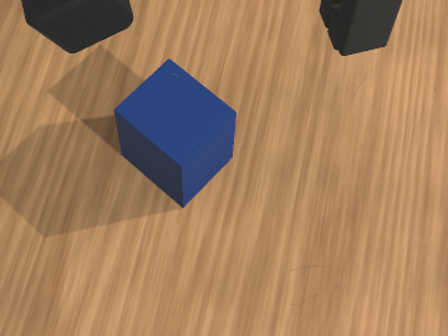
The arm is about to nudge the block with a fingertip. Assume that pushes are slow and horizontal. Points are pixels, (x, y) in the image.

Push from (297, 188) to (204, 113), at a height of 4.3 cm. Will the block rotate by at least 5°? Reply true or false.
true
